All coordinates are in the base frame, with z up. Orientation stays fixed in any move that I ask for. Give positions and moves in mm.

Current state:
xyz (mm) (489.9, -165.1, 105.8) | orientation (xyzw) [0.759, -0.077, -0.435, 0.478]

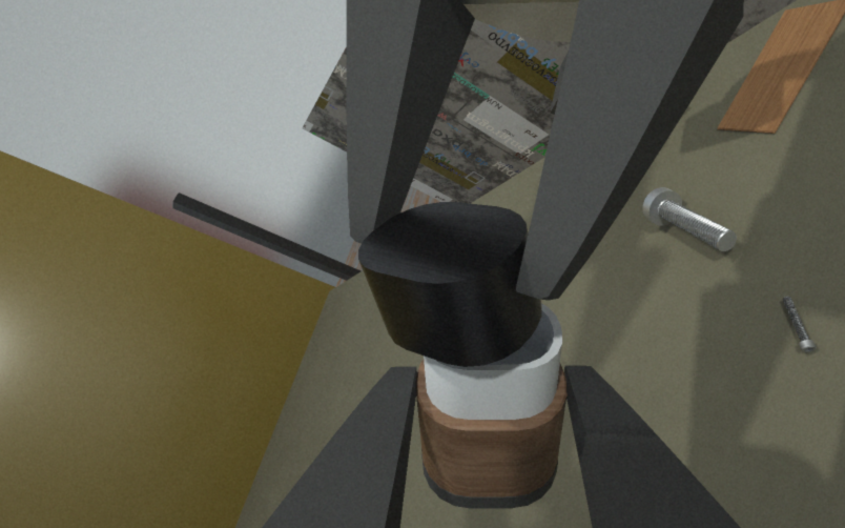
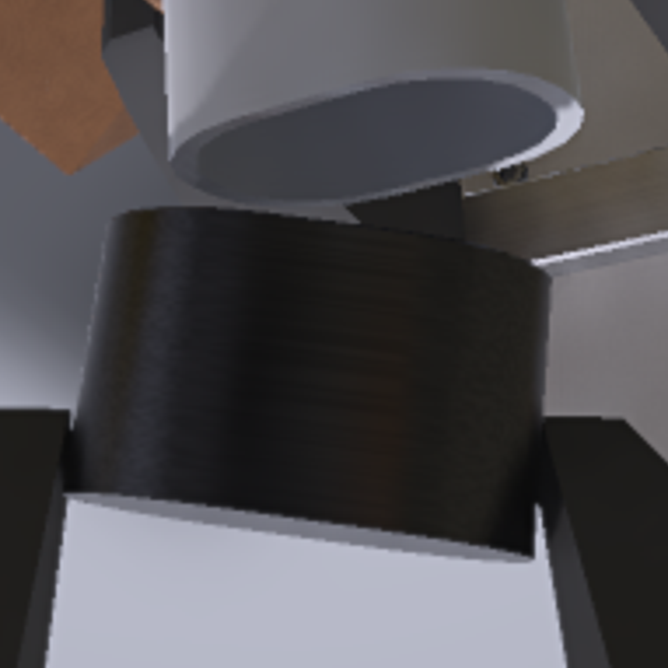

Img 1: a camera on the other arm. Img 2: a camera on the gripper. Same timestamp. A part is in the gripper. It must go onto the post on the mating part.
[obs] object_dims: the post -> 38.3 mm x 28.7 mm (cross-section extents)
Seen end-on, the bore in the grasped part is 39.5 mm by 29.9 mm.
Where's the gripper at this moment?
(489.9, -165.1, 105.8)
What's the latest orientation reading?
[0.759, -0.077, -0.435, 0.478]
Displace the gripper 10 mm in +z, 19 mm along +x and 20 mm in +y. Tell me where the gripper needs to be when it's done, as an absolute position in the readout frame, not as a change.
(508.9, -145.1, 115.8)
